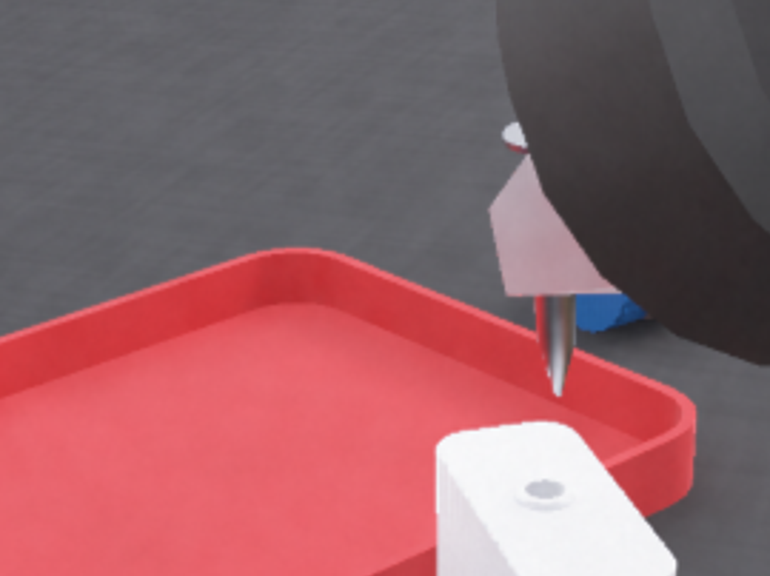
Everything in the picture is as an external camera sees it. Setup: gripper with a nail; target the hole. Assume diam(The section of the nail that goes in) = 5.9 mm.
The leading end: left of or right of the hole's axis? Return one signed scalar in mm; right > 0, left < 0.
1.7
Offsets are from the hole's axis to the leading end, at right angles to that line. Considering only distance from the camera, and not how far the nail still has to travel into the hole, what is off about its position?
It is too far from the camera
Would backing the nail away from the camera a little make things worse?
Yes
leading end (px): (558,394)
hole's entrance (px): (545,489)
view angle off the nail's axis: 63.8 deg
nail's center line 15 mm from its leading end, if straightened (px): (560,300)
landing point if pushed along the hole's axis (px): (556,484)
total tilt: 3.4 deg
